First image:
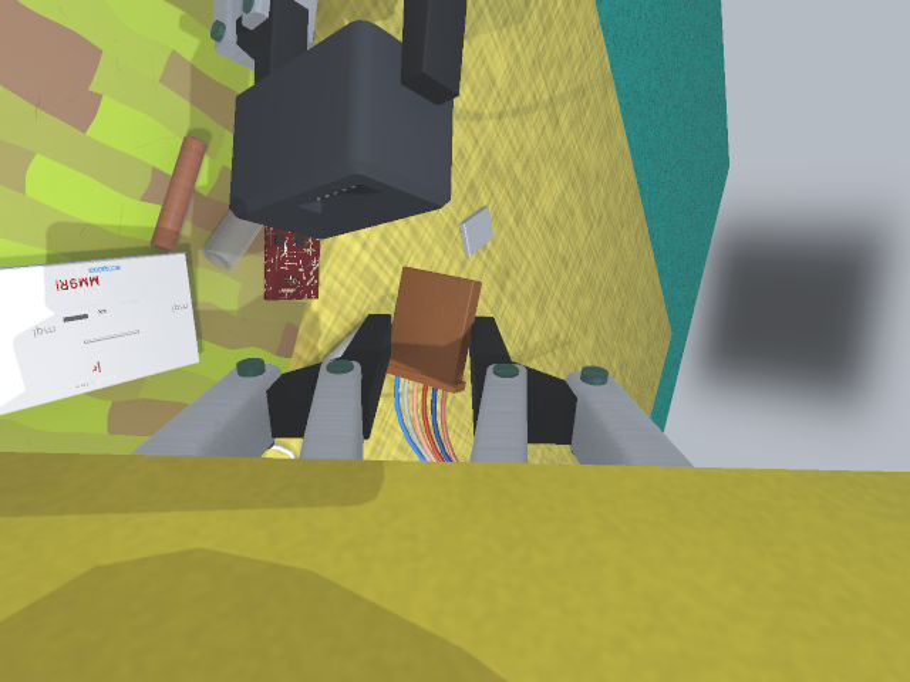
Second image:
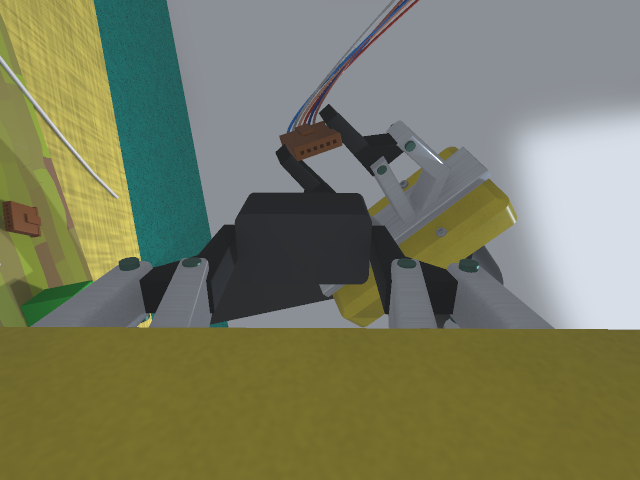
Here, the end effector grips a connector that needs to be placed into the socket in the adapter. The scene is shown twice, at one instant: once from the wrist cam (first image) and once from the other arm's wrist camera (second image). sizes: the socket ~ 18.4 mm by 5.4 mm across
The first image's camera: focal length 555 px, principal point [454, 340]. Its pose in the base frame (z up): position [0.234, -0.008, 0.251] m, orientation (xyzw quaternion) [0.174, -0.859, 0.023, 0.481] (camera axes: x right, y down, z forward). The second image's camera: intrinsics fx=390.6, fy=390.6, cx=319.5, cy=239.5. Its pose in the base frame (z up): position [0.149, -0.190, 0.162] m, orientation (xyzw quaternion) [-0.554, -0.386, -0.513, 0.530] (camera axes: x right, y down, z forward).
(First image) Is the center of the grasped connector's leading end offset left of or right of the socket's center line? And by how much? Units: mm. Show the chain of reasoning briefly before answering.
Leading end at [442, 273], socket at [338, 199]
Gap along the axis ≈ 7.9 mm
Pushed straight in, it lands at [443, 239]
Its miss has a component of 104.5 px right
Scale that way ≈ 5.0 px/mm
Offset = 104.5 / 5.0 = 20.9 mm
Final answer: 20.9 mm right
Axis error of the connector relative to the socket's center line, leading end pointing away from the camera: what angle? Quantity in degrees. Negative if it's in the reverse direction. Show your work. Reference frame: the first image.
If it were straight, the connector would be seen about 78° from end-on
It's seen about 90° from end-on
Its rear end leans 90 - 78 = 12° farther from the camera, so its leading end points closer to the camera
Final answer: -12
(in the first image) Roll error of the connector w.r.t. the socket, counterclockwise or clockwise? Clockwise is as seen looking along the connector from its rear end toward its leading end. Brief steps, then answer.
Across its leading end, its midline runs from [407, 266] to [478, 281]
Matched to the socket, that would run from [414, 268] to [472, 279]
So it's rolled about 16° clockwise
Final answer: Clockwise
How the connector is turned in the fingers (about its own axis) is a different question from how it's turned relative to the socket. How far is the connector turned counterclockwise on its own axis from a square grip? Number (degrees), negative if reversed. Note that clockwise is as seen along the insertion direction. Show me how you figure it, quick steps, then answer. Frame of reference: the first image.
Across its leading end, its midline runs from [407, 266] to [478, 281]
Square in the fingers, that would run from [402, 265] to [481, 281]
So it's rolled about 26° counterclockwise
Final answer: 26
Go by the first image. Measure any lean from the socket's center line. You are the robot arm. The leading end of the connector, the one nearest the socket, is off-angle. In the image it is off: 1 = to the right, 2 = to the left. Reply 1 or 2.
1
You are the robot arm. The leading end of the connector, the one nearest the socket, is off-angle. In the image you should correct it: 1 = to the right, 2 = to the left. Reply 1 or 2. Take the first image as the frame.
2
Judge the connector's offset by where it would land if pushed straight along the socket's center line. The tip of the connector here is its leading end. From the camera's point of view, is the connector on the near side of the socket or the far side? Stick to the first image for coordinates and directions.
The far side.
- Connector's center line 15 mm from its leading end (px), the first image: [429, 339]
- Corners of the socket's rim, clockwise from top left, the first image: [295, 205], [360, 183], [384, 193], [320, 213]
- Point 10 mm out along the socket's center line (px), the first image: [336, 254]
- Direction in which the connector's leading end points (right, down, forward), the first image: [0.20, -0.97, -0.12]
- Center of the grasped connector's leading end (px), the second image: [318, 147]
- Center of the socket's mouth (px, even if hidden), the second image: [323, 233]
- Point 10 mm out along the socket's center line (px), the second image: [323, 224]
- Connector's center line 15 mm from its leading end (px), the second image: [308, 139]
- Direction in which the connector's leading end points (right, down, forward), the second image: [0.26, 0.42, -0.87]
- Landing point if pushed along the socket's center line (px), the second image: [318, 151]
